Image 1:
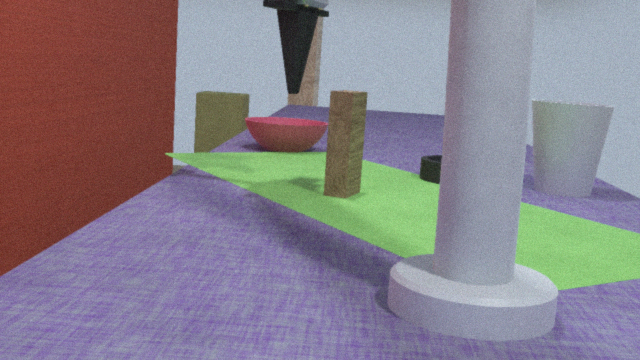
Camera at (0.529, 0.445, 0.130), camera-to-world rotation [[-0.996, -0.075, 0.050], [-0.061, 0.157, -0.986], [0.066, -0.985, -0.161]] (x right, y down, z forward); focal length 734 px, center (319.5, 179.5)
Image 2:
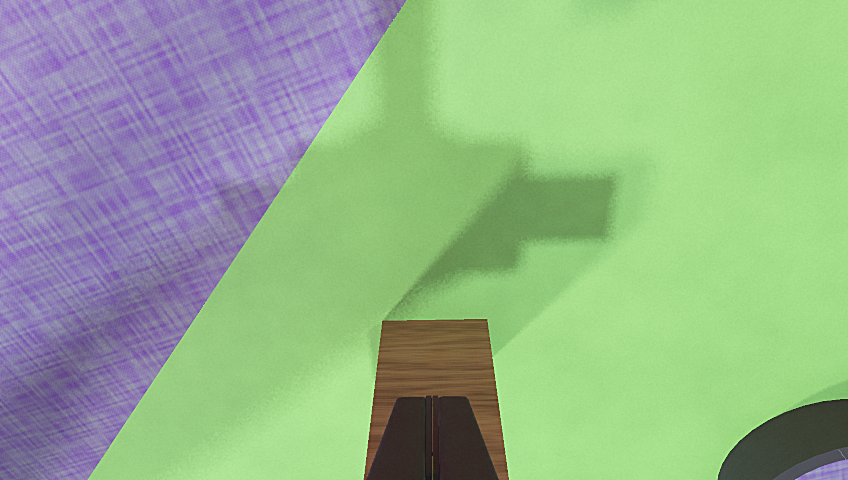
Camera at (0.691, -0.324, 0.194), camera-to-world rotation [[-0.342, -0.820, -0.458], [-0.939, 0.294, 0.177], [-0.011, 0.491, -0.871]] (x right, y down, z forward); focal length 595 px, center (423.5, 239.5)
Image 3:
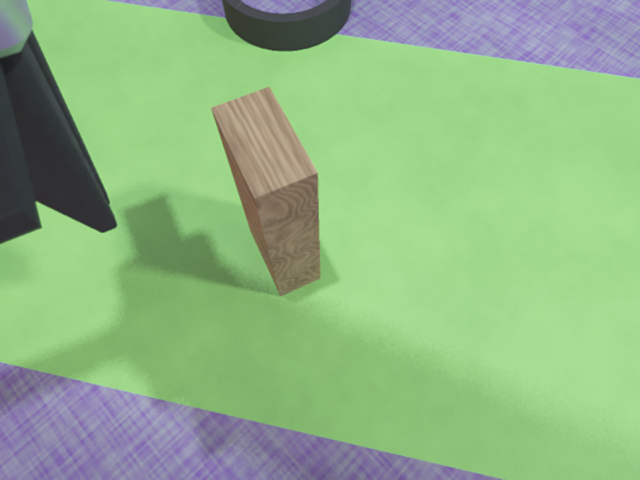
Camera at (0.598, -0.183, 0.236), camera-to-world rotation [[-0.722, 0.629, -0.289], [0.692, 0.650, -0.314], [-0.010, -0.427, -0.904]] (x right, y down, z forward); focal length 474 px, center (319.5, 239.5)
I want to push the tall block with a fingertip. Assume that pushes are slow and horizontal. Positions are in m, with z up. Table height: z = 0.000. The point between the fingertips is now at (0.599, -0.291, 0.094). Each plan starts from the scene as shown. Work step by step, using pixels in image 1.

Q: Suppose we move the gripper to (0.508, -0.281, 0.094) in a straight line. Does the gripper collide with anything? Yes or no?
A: Path of the gripper's tip: (293, 93) to (383, 100)
Height above the table: 0.094 m to 0.094 m
After 0.046 m, a finger hits the tall block at (341, 90).
Answer: Yes

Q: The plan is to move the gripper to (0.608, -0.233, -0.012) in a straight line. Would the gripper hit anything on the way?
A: Path of the gripper's tip: (293, 93) to (270, 208)
Height above the table: 0.094 m to -0.012 m
After 0.109 m, a finger hits the table at (275, 195).
Answer: Yes.
